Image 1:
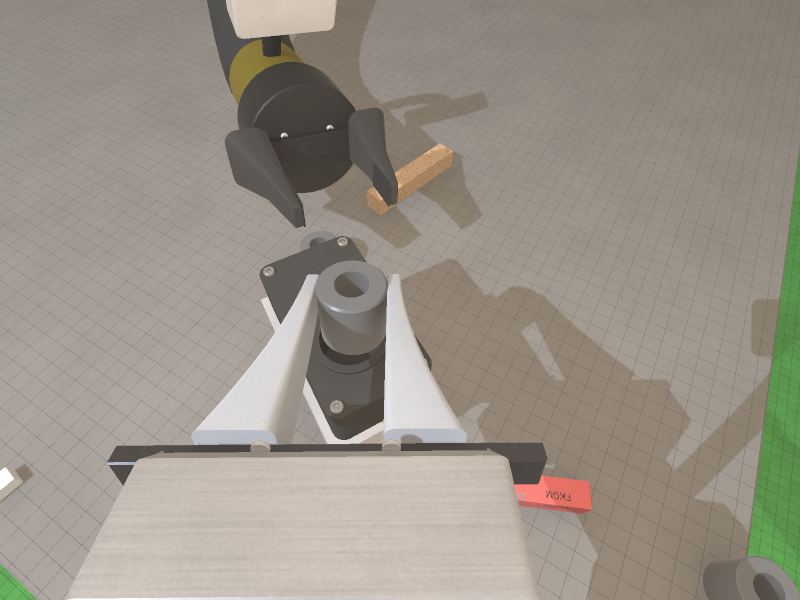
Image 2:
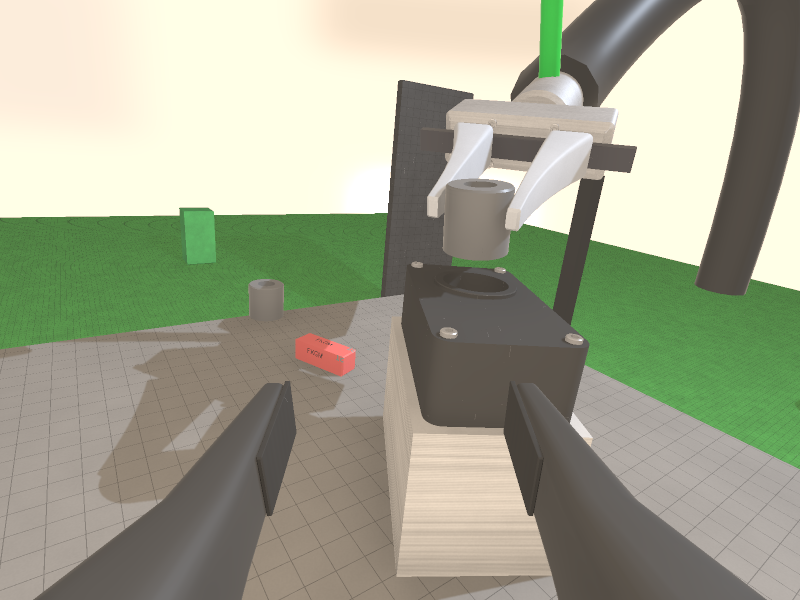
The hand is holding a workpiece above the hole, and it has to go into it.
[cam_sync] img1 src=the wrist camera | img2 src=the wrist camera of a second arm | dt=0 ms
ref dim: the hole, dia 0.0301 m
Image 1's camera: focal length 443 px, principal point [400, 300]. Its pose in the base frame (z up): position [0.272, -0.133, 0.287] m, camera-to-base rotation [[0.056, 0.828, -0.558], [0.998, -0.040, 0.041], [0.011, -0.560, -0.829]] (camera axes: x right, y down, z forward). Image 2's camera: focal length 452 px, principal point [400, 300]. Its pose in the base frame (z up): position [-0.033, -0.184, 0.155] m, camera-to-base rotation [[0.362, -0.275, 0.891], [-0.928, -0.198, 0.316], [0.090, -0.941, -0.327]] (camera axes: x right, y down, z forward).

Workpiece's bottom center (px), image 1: [354, 328]
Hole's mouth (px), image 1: [350, 337]
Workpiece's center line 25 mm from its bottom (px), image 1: [352, 291]
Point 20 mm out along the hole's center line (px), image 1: [346, 315]
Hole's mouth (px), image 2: [475, 281]
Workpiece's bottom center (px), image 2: [475, 249]
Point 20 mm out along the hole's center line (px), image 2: [482, 238]
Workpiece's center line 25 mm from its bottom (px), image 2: [479, 194]
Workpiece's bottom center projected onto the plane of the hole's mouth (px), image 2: [470, 278]
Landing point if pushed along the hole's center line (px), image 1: [356, 342]
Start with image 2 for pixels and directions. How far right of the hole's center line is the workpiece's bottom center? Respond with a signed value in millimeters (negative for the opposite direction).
-2.3
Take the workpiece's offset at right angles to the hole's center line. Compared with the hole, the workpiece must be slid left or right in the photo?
Right
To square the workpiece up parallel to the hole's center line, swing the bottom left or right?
Left
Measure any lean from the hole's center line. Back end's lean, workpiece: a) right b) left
b
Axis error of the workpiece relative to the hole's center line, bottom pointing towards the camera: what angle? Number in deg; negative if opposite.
-7
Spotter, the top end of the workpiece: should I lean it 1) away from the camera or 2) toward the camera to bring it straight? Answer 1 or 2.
1
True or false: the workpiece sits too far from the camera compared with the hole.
True
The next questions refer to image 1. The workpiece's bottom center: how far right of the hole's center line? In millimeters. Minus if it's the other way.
+2.5
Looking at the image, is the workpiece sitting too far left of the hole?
No
